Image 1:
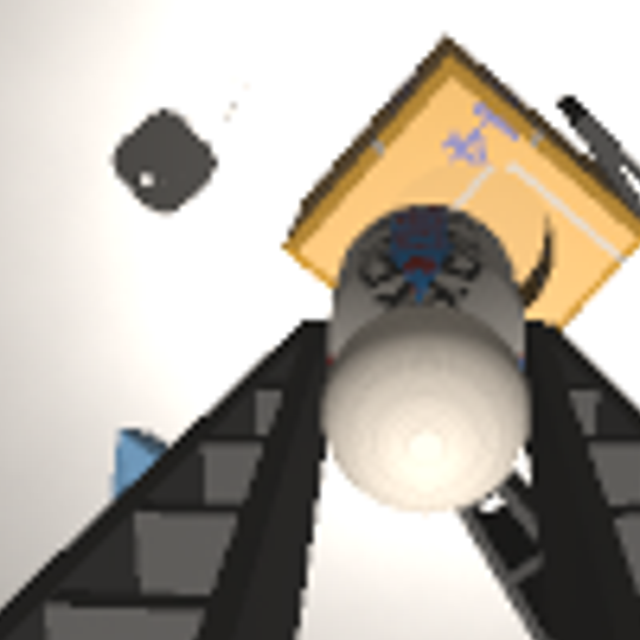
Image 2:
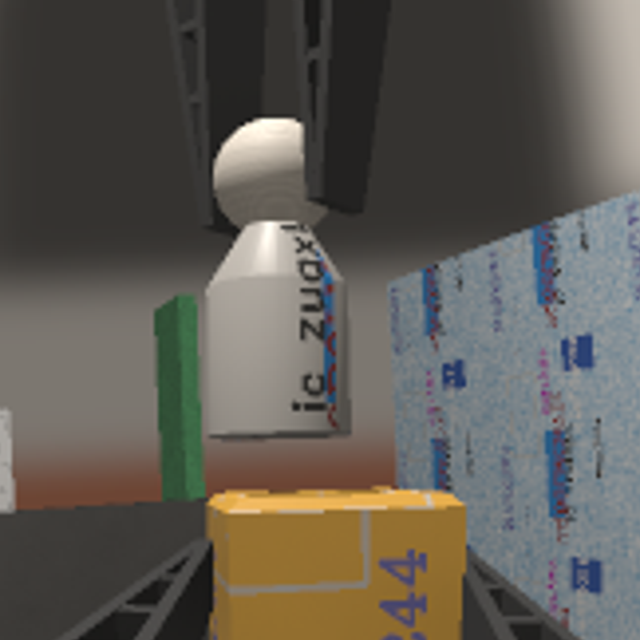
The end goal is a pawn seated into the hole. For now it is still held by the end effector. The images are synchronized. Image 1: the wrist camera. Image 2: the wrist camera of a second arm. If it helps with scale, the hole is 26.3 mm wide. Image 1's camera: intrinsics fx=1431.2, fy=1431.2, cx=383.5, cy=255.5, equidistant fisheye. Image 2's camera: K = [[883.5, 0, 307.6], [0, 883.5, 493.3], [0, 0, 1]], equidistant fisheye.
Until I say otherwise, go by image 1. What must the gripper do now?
Shift the pawn 0.59 cm right and 0.37 cm up in the image. Then guide it straight in.
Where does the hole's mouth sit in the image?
[466, 249]
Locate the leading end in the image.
[426, 291]
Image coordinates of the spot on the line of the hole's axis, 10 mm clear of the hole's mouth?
[468, 266]
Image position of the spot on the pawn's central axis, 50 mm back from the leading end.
[426, 414]
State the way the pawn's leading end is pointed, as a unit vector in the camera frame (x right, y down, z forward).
[0.03, -0.24, 0.97]
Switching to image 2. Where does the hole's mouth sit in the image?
[319, 493]
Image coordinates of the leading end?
[279, 437]
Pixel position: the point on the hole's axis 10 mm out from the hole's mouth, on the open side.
[318, 437]
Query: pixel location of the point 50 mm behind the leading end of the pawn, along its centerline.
[275, 170]
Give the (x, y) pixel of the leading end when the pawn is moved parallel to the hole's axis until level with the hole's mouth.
[281, 493]
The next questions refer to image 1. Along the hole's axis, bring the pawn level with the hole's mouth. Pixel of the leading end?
[426, 273]
